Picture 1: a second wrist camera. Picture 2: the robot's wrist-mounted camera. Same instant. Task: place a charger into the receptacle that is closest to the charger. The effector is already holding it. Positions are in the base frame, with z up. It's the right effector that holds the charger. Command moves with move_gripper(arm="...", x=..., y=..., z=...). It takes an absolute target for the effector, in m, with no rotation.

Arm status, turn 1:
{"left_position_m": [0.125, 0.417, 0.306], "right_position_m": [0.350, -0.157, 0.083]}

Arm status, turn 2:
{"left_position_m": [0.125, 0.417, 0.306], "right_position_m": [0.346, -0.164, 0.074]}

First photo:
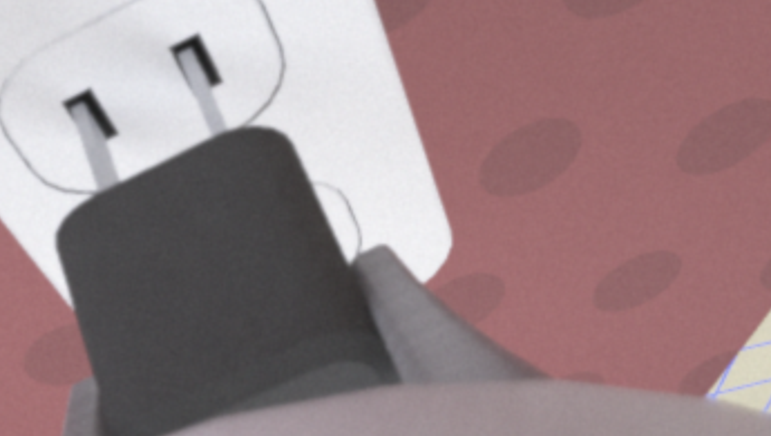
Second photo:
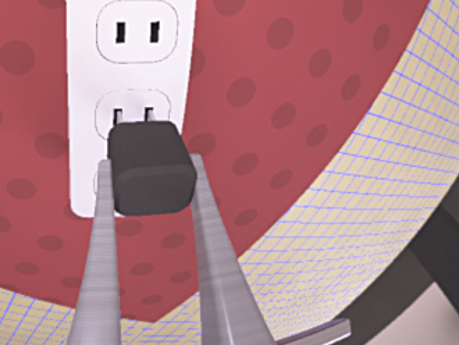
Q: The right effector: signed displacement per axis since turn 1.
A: [-0.004, -0.007, -0.009]
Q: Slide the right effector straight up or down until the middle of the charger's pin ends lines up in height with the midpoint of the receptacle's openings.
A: move_gripper(arm="right", x=0.346, y=-0.164, z=0.074)
